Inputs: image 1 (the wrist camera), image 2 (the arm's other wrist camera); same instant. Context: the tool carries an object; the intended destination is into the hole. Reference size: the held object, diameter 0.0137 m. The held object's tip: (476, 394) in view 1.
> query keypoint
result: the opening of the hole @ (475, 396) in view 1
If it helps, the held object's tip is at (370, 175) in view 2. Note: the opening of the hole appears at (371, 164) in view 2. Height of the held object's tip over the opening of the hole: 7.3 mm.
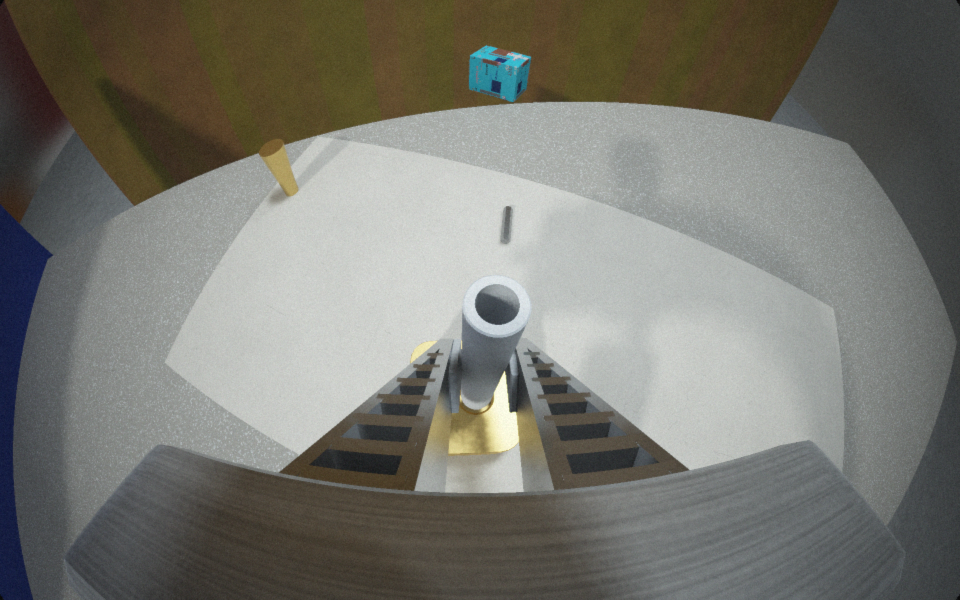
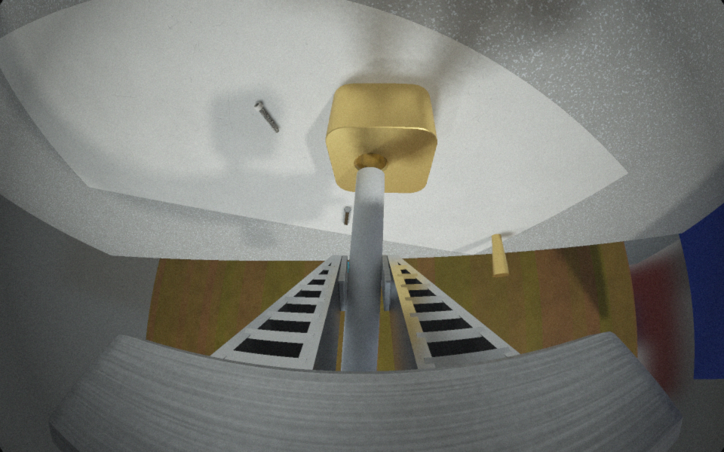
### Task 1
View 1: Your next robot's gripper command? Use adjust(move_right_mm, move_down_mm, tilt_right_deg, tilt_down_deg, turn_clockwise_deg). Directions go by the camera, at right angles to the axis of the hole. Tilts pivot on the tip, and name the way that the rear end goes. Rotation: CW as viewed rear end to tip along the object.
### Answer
adjust(0.0, -0.5, -1, 0, 0)

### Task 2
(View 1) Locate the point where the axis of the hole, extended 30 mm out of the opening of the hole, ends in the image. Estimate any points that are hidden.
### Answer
(478, 381)

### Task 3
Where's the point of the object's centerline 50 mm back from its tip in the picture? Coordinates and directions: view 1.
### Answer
(483, 363)

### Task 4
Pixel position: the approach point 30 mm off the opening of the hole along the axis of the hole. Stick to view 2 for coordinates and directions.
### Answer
(368, 218)

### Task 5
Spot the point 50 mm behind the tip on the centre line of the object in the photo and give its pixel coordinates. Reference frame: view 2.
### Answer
(364, 277)

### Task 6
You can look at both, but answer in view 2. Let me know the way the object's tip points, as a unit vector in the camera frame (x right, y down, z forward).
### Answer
[0.06, -0.91, 0.40]

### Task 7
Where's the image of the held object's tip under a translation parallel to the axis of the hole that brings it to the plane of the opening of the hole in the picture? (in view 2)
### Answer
(371, 163)

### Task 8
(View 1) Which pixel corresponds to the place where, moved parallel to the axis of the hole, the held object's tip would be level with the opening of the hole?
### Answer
(475, 397)
